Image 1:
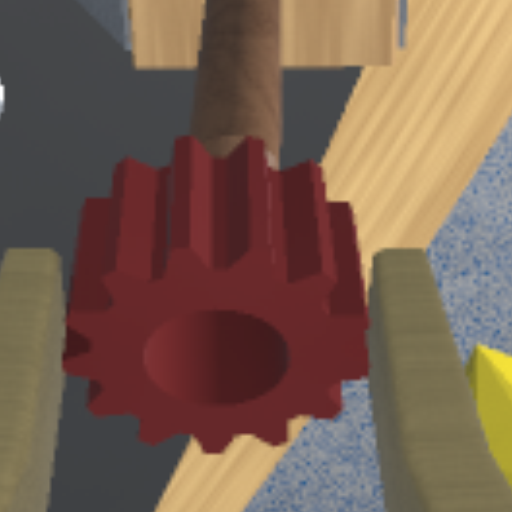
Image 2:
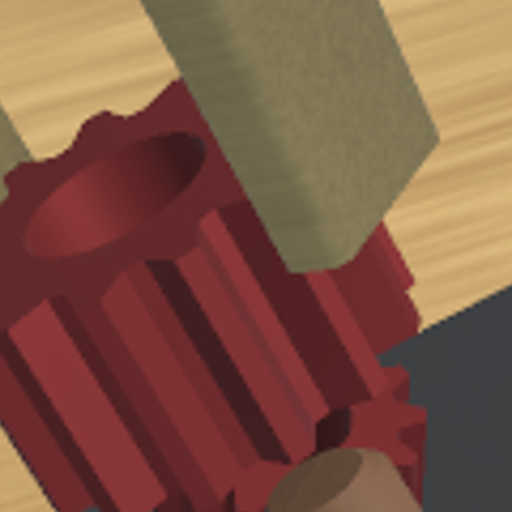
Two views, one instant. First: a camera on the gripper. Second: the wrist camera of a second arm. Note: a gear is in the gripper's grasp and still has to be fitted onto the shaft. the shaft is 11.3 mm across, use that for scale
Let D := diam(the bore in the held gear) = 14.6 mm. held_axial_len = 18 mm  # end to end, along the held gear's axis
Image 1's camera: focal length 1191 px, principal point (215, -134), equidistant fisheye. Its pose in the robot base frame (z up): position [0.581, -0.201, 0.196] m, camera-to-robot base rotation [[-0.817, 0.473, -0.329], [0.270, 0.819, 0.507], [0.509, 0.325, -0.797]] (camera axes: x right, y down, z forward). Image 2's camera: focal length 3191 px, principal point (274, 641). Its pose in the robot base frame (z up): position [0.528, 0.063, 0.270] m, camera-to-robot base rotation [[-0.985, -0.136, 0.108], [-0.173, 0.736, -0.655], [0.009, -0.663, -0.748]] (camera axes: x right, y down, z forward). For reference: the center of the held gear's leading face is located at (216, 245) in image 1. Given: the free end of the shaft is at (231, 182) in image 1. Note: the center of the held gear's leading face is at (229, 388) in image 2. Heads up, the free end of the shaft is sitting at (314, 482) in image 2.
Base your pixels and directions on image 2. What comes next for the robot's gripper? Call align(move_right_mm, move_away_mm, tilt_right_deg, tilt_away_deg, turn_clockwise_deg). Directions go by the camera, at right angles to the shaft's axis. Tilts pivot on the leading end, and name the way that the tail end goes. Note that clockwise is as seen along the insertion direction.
align(1.5, -0.2, -2, 2, 0)
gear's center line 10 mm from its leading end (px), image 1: (216, 307)
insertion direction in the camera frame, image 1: [0.05, -0.40, 0.91]
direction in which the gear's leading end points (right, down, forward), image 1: [0.00, -0.40, 0.92]
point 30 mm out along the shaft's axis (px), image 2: (105, 157)
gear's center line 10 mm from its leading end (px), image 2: (164, 279)
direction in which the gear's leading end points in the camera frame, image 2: [0.45, 0.74, 0.50]
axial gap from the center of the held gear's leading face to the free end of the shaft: 10.1 mm
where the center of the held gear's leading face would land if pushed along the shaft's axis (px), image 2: (296, 493)
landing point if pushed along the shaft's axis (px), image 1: (221, 188)
